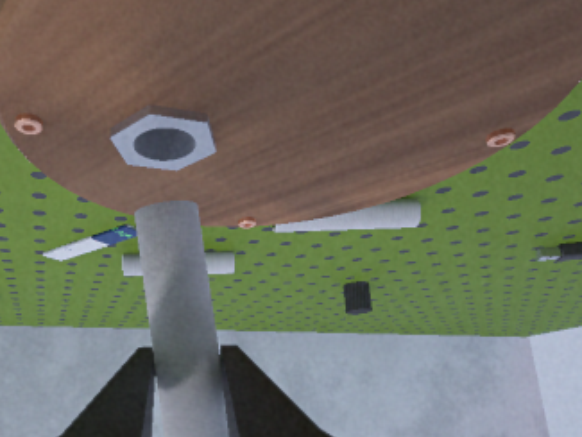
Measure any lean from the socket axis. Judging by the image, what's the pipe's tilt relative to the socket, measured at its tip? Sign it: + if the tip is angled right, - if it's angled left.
-7°

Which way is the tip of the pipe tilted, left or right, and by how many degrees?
Left, 7 degrees

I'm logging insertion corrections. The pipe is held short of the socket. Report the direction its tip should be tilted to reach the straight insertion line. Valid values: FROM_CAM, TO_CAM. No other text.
FROM_CAM
